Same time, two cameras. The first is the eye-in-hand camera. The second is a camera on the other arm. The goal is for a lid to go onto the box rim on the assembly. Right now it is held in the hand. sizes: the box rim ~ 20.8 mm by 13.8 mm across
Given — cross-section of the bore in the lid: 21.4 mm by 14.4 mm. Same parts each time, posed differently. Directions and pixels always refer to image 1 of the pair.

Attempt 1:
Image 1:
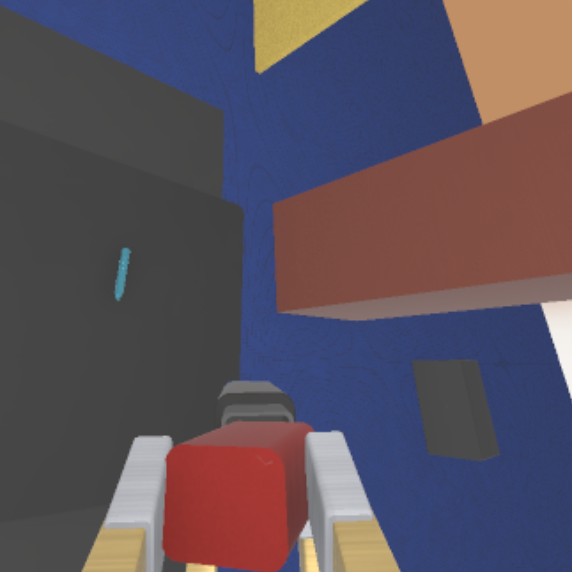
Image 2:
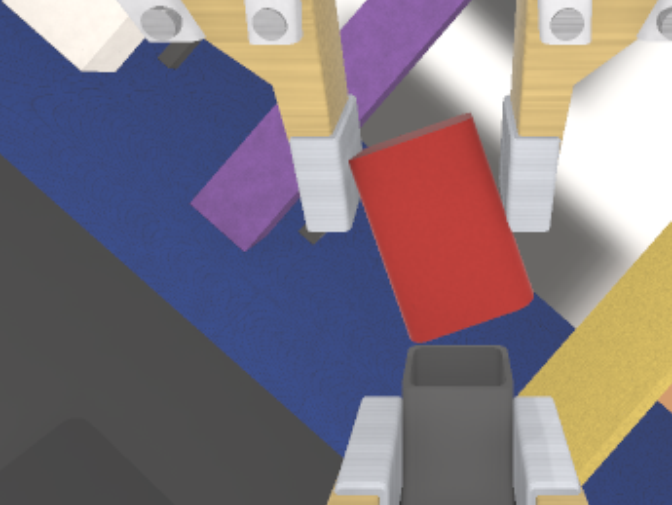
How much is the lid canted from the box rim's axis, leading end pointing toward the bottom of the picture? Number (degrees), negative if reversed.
-1

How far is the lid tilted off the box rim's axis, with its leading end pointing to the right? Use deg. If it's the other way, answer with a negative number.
+19

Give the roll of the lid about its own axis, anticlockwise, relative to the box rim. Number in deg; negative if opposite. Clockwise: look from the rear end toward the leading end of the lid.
0

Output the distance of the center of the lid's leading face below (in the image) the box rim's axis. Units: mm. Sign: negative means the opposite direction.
+2.2

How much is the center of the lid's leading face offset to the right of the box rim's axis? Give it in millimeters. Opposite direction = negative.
+2.7

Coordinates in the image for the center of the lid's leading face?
[271, 461]

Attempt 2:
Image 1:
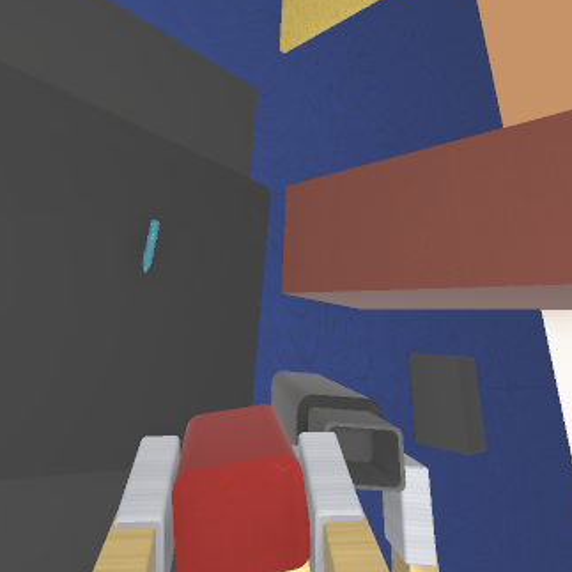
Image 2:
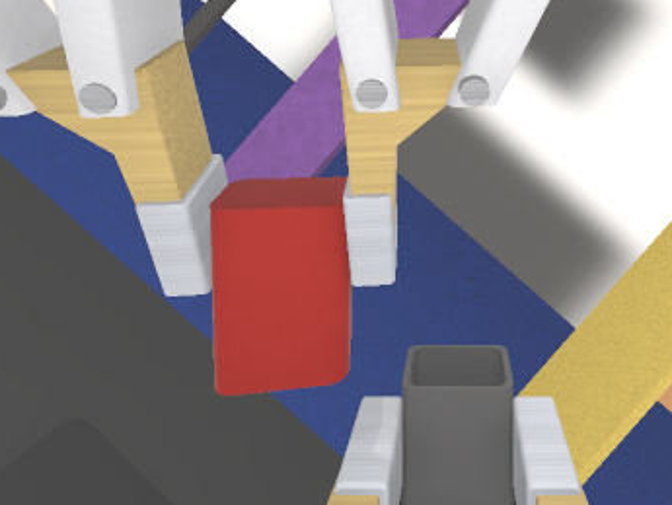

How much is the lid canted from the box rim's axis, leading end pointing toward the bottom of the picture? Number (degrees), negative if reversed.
-6

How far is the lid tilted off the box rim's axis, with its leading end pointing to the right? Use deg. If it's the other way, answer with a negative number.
-2

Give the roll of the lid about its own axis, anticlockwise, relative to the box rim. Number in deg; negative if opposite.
+11

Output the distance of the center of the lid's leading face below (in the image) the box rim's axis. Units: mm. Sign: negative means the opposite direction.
-2.5

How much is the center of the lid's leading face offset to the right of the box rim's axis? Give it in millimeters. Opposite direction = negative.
-33.4

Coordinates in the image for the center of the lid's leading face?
[234, 446]

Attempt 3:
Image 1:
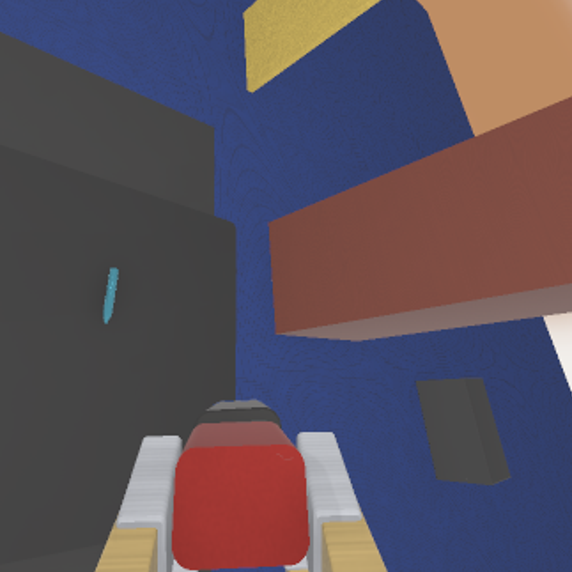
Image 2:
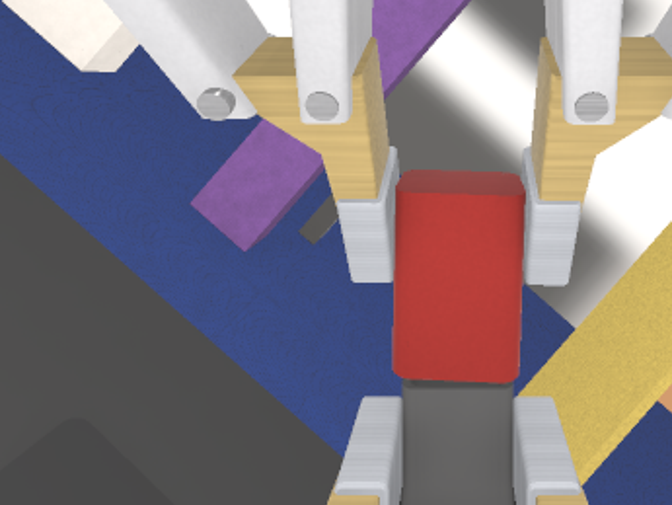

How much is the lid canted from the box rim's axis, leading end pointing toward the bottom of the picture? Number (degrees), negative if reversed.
-3

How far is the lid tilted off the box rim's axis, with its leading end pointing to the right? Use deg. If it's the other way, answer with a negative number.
-2

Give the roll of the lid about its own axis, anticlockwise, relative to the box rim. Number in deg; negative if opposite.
-2

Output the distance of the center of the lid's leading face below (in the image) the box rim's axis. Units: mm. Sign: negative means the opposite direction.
0.0

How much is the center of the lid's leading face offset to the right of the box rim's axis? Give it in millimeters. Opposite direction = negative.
-0.3

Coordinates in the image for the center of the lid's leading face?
[236, 462]

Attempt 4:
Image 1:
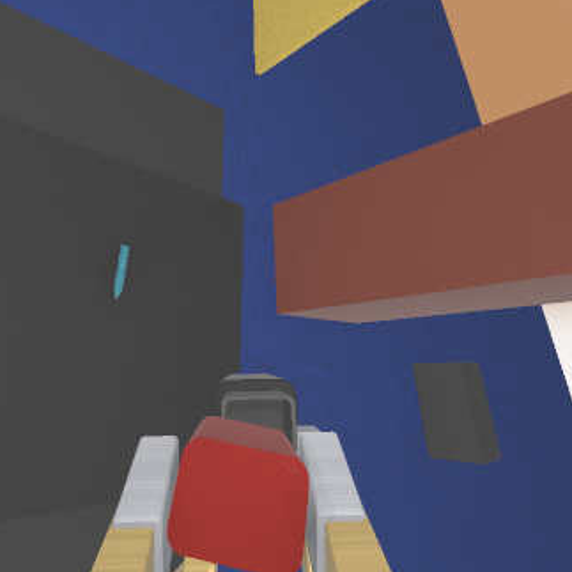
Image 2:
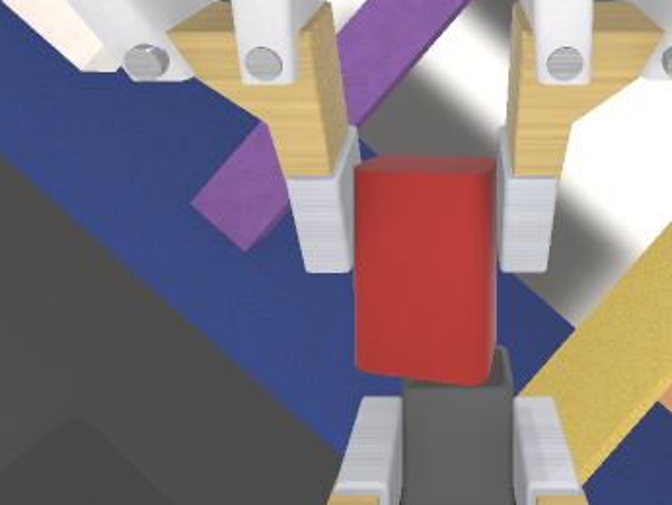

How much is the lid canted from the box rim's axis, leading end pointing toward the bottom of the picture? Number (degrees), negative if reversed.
0

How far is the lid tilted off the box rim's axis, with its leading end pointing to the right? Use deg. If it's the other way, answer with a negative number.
0

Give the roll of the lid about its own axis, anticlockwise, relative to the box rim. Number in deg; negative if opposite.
-11

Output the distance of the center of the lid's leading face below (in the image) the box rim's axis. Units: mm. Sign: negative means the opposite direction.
+6.9

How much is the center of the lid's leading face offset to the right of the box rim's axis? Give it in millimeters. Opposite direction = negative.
-5.3

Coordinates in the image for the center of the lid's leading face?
[239, 461]

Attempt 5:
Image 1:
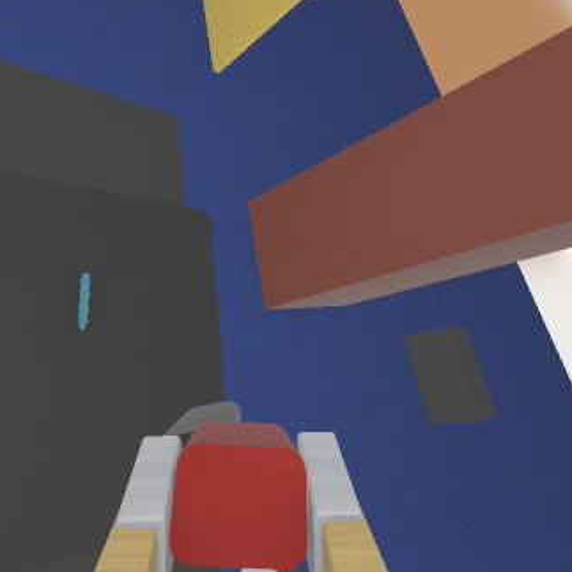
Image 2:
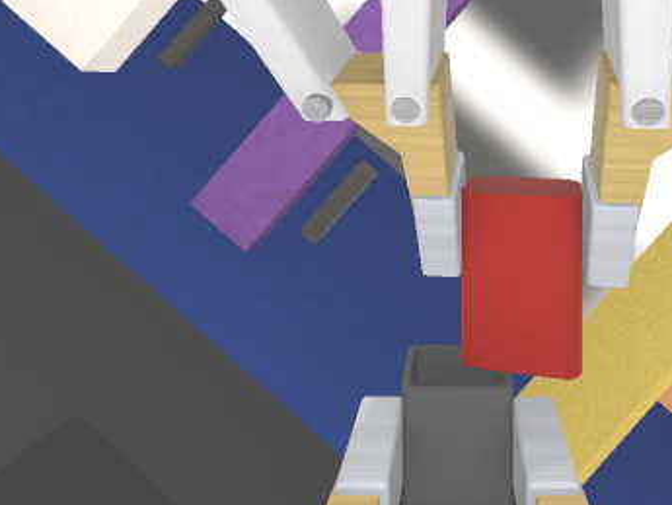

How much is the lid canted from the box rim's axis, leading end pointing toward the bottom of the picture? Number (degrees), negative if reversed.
0

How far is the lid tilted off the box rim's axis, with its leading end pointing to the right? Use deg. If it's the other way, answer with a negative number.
0

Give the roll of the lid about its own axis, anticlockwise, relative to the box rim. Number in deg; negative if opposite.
-12

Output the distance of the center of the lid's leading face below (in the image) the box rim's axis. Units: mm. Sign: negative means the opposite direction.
-7.1

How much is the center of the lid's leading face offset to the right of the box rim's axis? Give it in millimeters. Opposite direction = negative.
+12.5

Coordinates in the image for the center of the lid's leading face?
[239, 462]

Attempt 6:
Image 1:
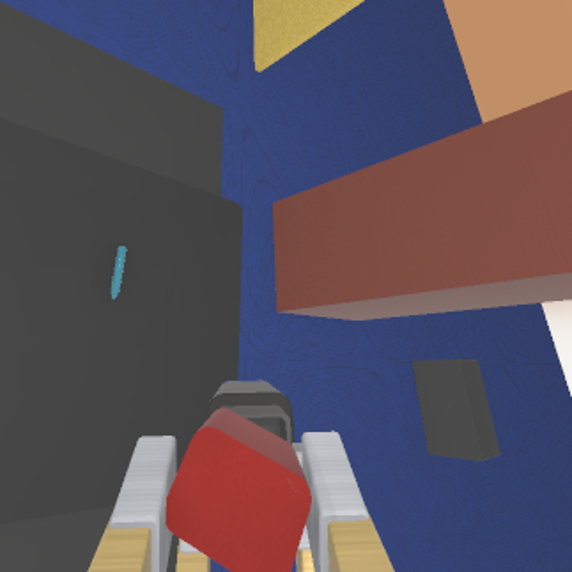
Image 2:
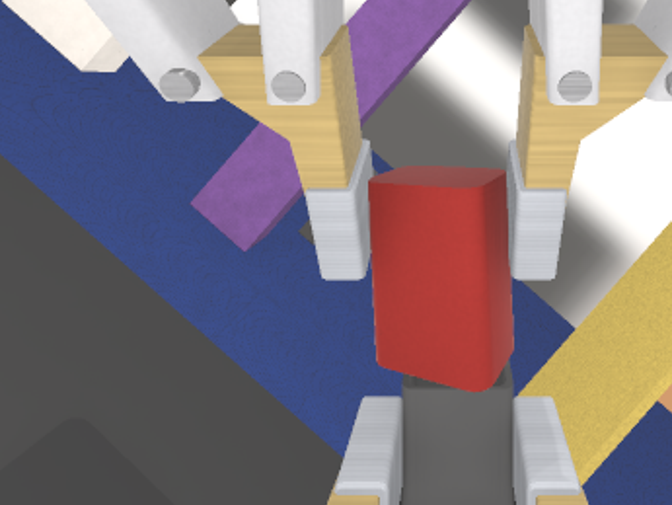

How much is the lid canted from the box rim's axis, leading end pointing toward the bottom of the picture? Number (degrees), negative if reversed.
0

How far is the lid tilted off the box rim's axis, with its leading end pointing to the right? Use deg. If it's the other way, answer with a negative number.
+3

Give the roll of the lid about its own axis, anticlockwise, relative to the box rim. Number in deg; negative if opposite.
-26

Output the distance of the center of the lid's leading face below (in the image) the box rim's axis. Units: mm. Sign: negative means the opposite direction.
+2.8

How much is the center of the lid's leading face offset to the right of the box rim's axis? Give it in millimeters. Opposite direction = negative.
-2.2

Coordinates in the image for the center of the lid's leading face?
[244, 461]
